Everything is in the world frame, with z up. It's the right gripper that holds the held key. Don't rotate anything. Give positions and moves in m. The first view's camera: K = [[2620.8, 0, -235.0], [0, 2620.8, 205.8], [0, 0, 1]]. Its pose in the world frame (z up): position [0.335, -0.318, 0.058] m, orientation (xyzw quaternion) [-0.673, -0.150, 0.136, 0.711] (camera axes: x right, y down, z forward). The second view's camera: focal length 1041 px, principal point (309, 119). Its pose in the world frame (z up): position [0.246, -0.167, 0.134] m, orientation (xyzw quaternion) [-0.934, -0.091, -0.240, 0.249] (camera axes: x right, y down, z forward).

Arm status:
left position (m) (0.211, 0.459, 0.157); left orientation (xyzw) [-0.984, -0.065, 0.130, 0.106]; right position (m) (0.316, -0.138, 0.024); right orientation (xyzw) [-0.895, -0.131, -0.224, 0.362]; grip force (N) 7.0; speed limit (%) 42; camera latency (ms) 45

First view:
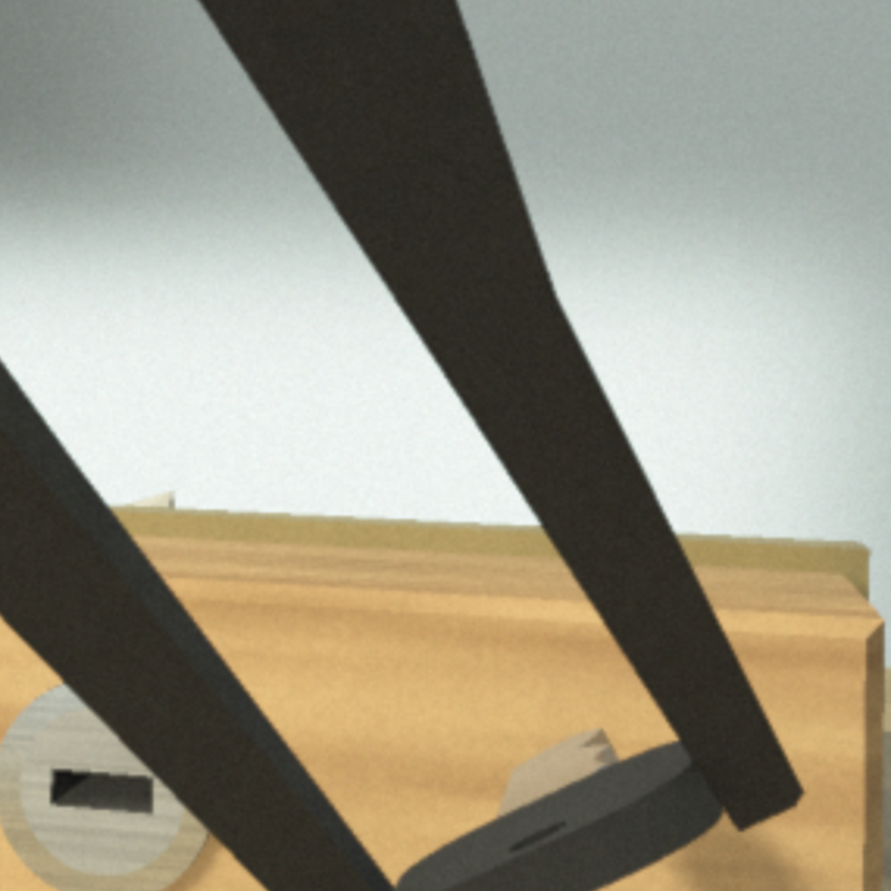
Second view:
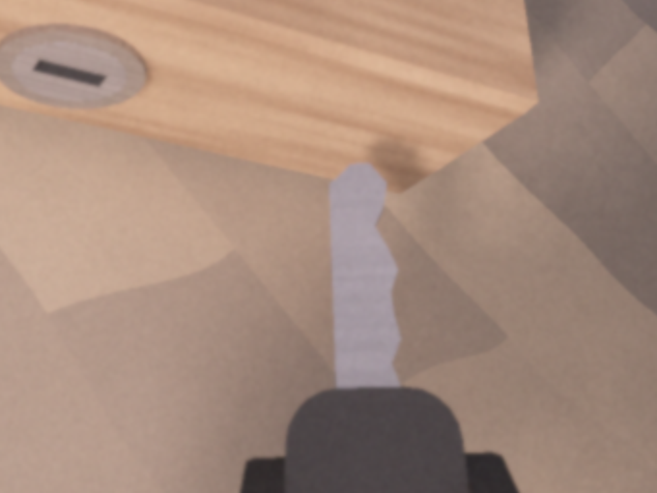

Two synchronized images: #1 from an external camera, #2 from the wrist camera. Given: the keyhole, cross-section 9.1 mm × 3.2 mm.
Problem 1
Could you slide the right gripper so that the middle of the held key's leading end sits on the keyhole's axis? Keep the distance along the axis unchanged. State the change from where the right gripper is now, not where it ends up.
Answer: (-0.039, -0.003, -0.007)
